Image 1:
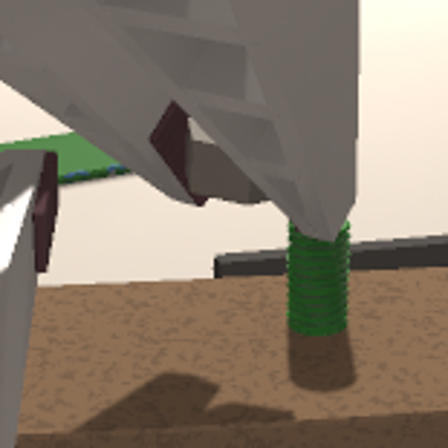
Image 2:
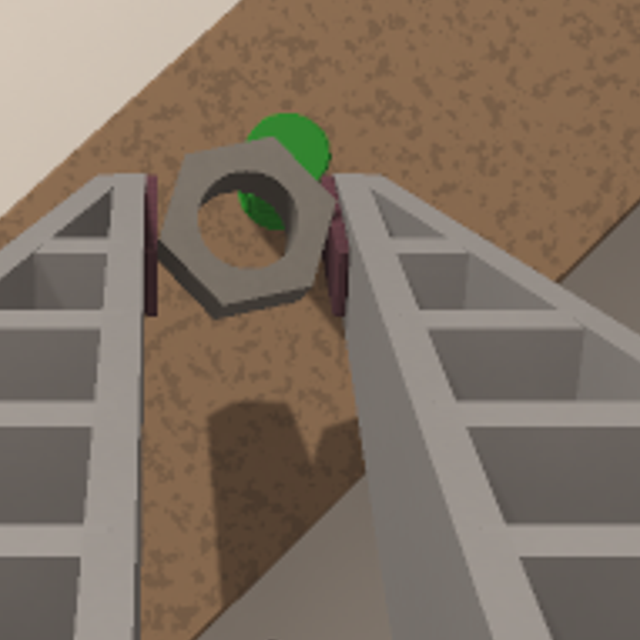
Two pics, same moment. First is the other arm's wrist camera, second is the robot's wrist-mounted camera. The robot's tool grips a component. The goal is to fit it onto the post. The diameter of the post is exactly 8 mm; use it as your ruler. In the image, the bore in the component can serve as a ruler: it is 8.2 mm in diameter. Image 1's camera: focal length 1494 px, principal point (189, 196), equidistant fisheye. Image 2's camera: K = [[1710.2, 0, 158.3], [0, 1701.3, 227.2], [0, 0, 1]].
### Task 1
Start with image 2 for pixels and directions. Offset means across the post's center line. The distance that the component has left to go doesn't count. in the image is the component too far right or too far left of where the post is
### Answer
too far left
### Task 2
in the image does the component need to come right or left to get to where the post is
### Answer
right
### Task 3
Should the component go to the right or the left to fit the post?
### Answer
It should go to the right.
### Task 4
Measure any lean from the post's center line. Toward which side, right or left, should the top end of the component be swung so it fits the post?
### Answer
left
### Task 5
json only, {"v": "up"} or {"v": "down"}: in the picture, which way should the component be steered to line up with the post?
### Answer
{"v": "up"}
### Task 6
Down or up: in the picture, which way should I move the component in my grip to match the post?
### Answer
up
